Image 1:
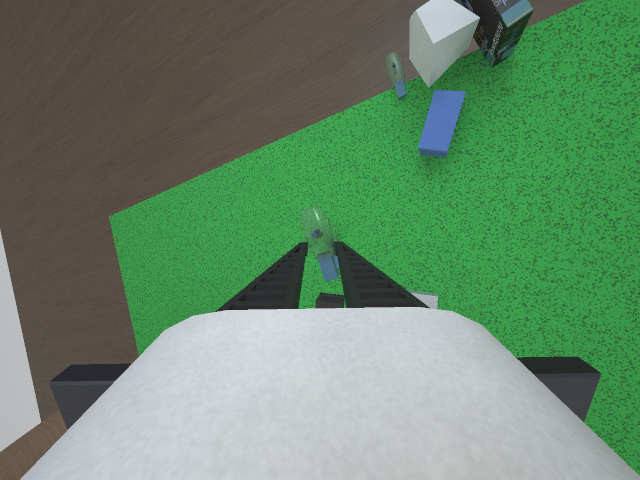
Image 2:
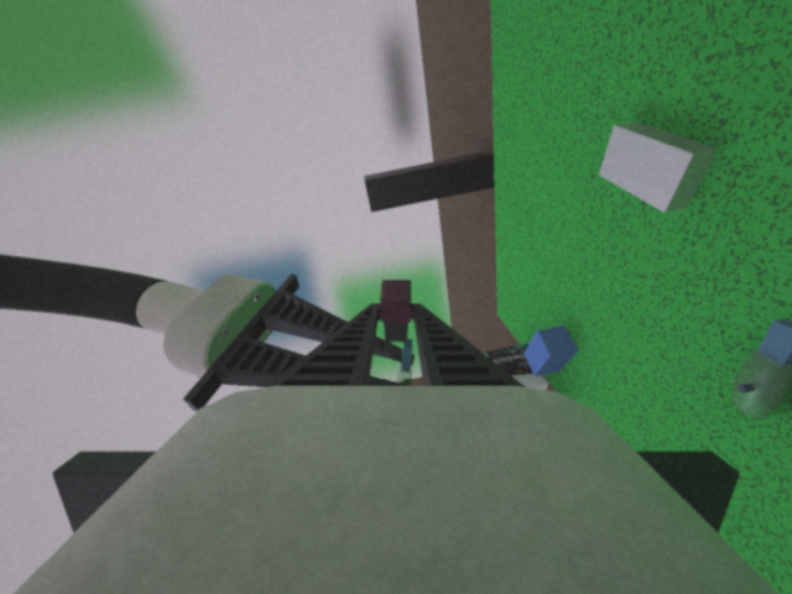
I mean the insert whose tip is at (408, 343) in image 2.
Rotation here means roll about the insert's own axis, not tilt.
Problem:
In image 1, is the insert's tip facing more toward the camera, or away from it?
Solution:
away

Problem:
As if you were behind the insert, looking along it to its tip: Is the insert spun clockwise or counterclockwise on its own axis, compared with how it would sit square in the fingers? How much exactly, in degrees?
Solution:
clockwise, 13 degrees
